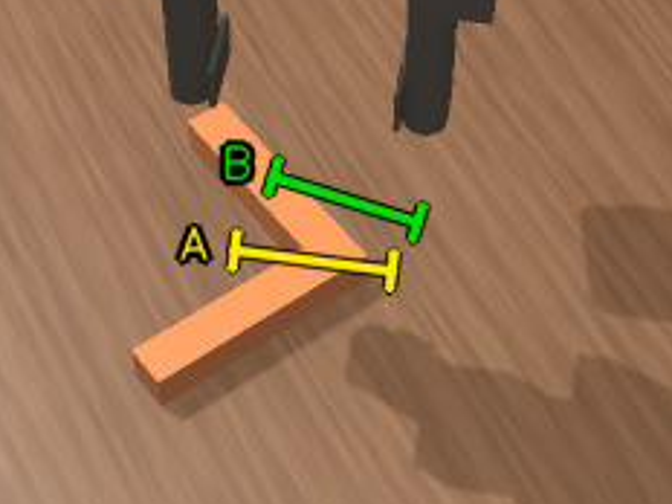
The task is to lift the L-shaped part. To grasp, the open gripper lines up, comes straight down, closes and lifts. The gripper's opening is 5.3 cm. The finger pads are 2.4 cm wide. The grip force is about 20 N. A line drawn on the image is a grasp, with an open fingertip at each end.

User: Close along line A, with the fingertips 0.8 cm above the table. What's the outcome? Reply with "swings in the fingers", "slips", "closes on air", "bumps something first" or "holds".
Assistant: holds
